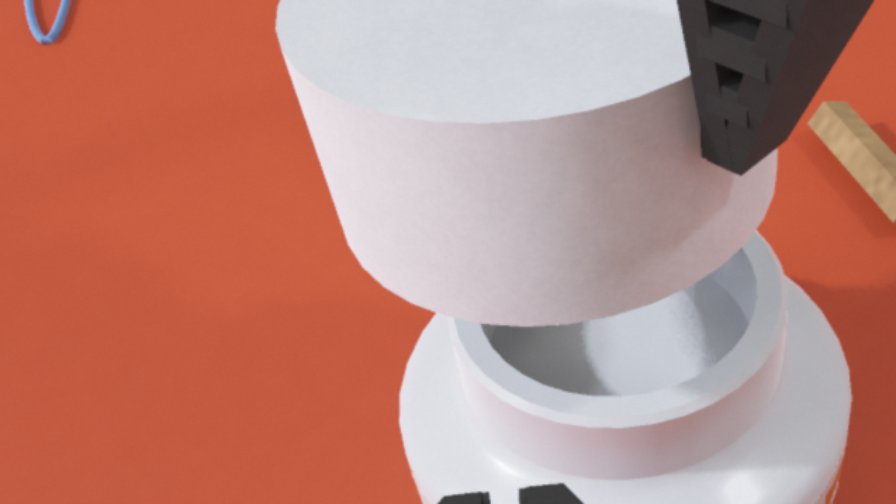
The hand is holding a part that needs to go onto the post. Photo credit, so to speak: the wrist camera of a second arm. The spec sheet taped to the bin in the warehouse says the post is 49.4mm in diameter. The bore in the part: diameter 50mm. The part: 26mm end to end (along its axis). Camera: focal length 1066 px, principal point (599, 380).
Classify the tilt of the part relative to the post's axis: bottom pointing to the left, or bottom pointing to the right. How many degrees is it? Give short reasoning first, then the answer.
Bottom at (557, 174)
20 mm back along its center line: (535, 30)
If it were straight, that would be at (540, 32)
The difference has a component of 4.4 px to the left
At about 8.91 px/mm, that's 4.4 / 8.91 = 0.5 mm
Its back end leans asin(0.5 / 20) = 1° that way, so its bottom points to the right
Answer: Right, 1 degree

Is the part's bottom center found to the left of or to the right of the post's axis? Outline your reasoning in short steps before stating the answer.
Bottom at (557, 174), post at (616, 288)
Gap along the axis ≈ 23.5 mm
Pushed straight on, it lands at (572, 305)
Its miss has a component of 44.8 px to the left
Scale that way ≈ 6.96 px/mm
Offset = 44.8 / 6.96 = 6.4 mm
Answer: Left

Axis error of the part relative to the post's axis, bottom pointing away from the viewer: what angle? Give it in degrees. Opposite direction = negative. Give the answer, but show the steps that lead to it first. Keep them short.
If it were straight, the part would be seen about 52° from end-on
It's seen about 54° from end-on
Its back end leans 54 - 52 = 2° away from the viewer, so its bottom points toward the viewer
Answer: -2

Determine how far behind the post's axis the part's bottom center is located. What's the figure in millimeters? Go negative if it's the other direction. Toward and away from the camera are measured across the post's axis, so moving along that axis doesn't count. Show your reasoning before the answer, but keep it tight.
Bottom at (557, 174), post at (616, 288)
Gap along the axis ≈ 23.5 mm
Pushed straight on, it lands at (572, 305)
Its miss has a component of 12.6 px toward the viewer
Scale that way ≈ 4.92 px/mm
Offset = 12.6 / 4.92 = 2.6 mm
Answer: -2.6
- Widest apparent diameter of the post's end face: 327 px
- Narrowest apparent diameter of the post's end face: 232 px
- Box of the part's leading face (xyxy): [342, 58, 776, 327]
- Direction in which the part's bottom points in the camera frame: [0.09, 0.67, 0.74]
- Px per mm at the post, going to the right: 6.9
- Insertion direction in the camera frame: [0.06, 0.65, 0.76]
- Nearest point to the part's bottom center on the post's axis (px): (606, 157)
